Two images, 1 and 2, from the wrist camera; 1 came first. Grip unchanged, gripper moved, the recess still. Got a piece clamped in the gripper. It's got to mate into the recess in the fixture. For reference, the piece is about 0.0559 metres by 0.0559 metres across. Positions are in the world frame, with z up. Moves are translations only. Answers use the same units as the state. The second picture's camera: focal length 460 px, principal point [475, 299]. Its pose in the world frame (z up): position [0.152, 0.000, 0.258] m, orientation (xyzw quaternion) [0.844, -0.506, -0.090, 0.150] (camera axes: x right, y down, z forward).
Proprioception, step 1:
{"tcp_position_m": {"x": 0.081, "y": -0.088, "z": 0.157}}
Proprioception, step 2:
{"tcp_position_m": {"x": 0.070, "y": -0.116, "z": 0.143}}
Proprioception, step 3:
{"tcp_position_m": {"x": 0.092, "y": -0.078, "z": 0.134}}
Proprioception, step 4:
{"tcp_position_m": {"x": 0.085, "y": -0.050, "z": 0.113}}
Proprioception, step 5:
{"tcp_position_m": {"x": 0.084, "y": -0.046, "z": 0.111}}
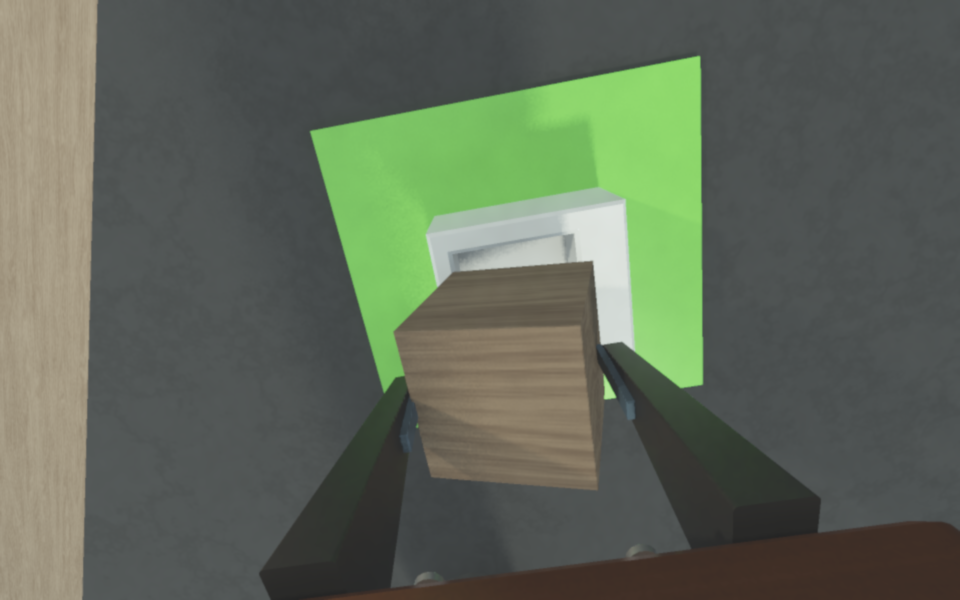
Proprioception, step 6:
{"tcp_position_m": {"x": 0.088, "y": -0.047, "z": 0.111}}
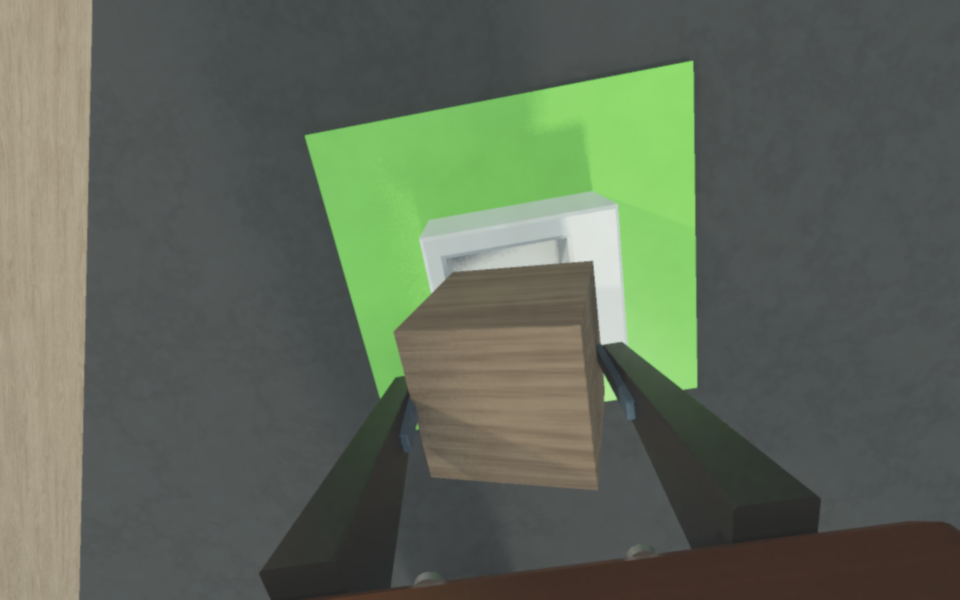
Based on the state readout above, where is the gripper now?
{"x": 0.088, "y": -0.047, "z": 0.111}

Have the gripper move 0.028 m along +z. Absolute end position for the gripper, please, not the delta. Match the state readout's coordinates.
{"x": 0.088, "y": -0.047, "z": 0.139}
